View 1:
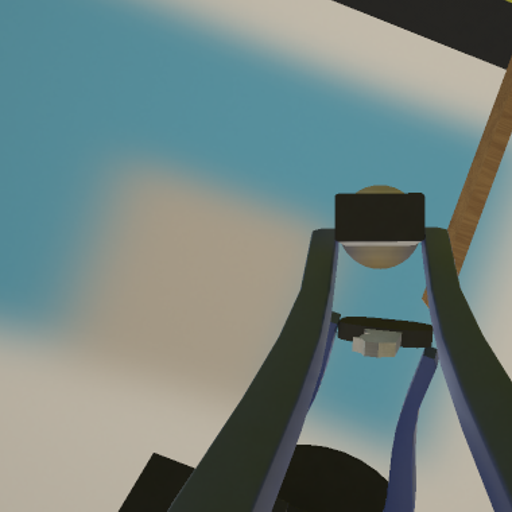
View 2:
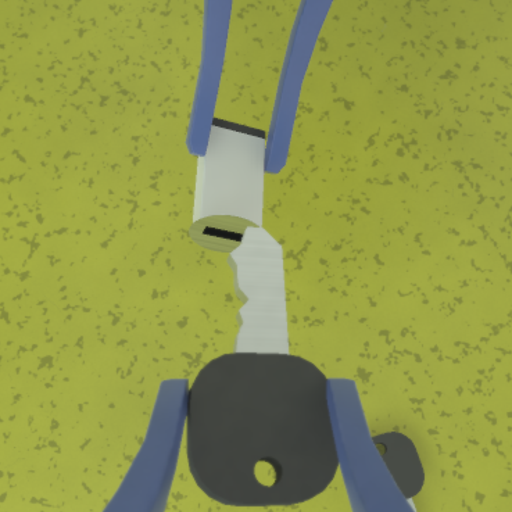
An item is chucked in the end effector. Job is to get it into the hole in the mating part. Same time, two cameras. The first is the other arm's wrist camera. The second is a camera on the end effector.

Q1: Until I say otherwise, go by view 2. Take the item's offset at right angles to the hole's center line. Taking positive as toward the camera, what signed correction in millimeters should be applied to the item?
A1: -21.5 mm
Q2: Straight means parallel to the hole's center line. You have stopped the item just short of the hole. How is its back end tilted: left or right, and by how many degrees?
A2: Right, 5.1°
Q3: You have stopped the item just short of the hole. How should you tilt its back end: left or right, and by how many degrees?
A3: Left, 5.1°
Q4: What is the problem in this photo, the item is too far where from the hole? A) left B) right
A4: B
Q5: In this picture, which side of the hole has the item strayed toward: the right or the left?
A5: It has strayed toward the right.
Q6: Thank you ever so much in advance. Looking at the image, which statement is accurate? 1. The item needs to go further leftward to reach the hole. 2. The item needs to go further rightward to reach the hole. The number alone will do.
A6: 1
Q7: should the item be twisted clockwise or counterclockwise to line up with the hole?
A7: clockwise
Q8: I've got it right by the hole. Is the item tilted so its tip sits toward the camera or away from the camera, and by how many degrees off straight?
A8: Tip toward the camera, 2.0°
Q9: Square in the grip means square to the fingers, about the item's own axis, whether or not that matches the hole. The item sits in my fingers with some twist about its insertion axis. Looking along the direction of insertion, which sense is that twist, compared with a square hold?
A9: Clockwise
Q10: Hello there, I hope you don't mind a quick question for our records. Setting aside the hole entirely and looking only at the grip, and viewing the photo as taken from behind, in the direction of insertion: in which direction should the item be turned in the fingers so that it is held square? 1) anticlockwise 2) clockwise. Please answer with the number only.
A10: 1
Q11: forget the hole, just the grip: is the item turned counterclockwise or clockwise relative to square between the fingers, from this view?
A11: clockwise
